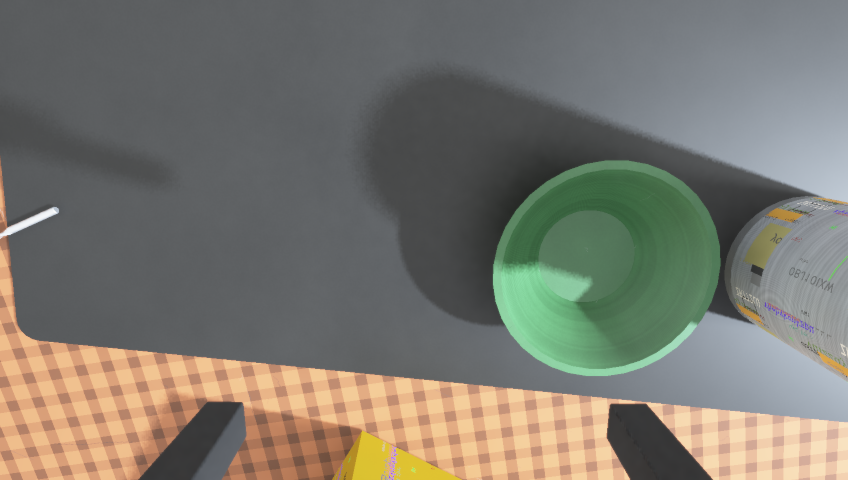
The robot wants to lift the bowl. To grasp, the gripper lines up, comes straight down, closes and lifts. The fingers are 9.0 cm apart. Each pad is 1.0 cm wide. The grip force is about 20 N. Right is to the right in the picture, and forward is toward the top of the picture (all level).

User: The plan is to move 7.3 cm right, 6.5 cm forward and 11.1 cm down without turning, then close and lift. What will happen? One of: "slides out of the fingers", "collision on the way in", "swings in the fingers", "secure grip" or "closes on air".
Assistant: closes on air

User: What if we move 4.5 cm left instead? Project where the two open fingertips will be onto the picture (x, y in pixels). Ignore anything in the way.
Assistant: [64, 419] and [425, 420]

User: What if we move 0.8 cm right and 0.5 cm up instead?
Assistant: [270, 431] and [647, 432]
